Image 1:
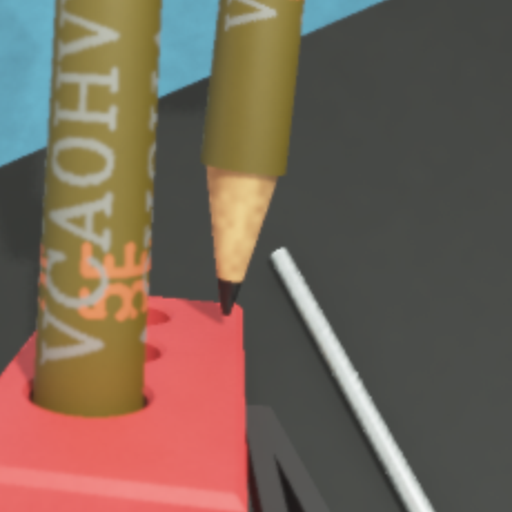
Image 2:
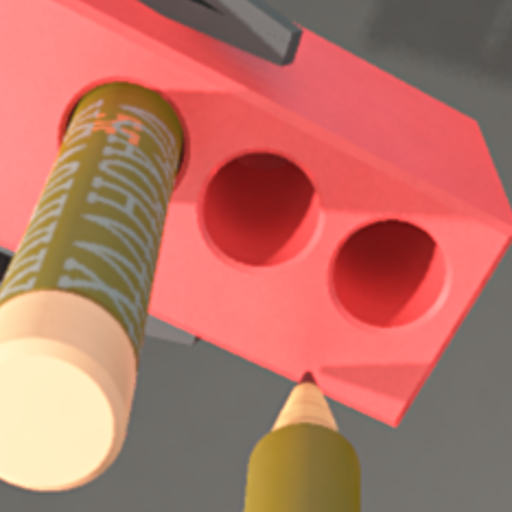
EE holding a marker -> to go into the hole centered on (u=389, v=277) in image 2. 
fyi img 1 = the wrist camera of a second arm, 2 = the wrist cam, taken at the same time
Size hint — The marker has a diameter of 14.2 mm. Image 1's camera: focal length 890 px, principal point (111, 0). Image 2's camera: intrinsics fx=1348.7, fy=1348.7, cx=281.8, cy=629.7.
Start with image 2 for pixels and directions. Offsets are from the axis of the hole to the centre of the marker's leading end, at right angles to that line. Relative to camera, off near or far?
Far
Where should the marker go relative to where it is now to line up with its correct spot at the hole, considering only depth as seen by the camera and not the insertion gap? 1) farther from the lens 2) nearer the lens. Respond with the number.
2
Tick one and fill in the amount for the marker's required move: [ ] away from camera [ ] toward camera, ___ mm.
Toward camera, 12.1 mm
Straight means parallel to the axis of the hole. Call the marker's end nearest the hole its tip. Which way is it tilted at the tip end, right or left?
right
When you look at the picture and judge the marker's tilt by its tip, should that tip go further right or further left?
The tip should go further left.
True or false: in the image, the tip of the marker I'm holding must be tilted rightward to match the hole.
False
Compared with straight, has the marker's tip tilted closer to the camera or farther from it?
Closer to the camera.
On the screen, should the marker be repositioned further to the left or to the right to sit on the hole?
It should be repositioned further to the right.
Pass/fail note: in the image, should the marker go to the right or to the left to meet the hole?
To the right
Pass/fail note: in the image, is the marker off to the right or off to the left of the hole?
Off to the left
